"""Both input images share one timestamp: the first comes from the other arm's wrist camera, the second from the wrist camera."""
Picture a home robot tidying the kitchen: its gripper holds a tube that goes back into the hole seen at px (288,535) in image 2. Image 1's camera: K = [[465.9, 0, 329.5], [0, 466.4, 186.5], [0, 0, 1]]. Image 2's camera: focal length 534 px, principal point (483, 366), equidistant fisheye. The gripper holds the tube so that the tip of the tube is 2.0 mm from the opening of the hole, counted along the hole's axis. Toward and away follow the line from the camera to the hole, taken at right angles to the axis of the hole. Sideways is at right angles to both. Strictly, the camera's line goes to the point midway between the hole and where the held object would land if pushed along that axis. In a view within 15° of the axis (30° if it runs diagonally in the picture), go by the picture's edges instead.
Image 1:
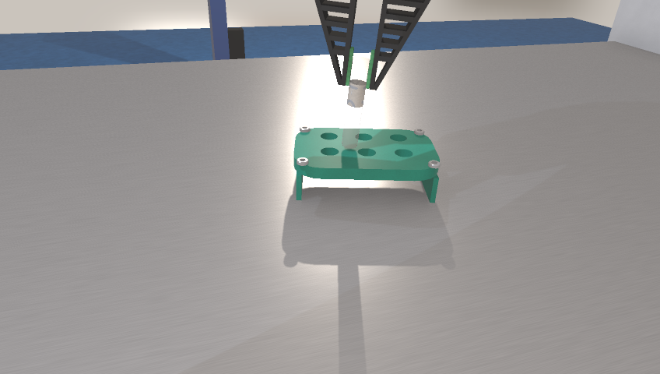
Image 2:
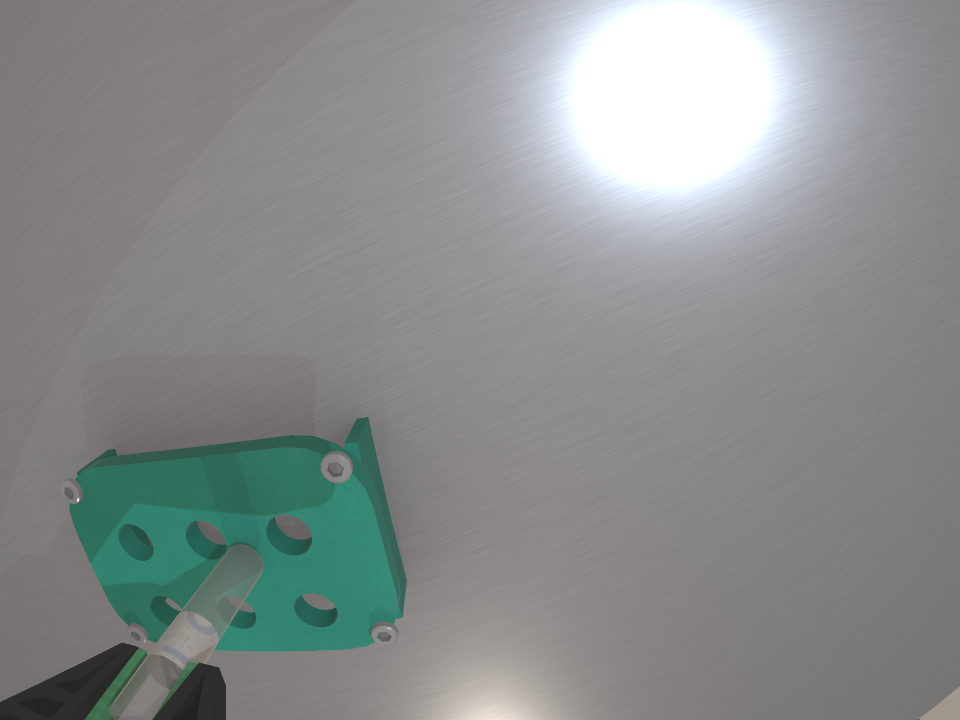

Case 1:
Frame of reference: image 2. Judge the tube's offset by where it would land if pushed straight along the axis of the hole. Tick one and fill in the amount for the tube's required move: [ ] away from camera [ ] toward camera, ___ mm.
Toward camera, 11.1 mm

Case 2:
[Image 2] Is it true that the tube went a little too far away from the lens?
Yes

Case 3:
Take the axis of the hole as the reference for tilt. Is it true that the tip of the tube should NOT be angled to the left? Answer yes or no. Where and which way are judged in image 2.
no

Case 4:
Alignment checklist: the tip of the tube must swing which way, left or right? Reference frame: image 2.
left

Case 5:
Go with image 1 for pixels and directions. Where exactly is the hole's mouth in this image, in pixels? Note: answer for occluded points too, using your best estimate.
(329, 151)

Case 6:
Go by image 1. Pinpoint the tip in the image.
(349, 145)

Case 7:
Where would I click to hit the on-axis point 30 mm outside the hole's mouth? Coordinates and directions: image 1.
(331, 102)

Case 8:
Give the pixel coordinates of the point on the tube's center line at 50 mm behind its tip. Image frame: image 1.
(360, 62)

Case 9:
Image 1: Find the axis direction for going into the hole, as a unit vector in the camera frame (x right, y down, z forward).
[-0.03, 0.86, 0.50]

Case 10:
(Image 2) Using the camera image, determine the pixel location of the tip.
(246, 559)

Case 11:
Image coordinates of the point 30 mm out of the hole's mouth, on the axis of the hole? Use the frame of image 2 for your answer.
(246, 621)

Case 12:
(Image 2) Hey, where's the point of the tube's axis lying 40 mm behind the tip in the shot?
(164, 677)

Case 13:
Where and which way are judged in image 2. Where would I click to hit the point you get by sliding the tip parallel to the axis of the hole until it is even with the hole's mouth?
(249, 555)

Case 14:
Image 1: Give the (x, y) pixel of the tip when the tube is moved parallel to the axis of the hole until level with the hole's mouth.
(349, 148)

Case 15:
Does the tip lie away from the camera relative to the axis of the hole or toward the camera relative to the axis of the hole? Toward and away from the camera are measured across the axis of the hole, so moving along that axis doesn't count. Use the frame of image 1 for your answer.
away
